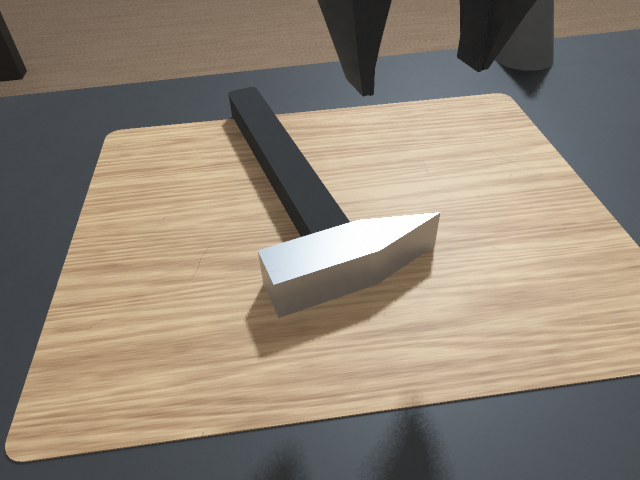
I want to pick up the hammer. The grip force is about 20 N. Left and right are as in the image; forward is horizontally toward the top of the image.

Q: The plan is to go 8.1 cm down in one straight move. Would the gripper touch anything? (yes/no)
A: yes
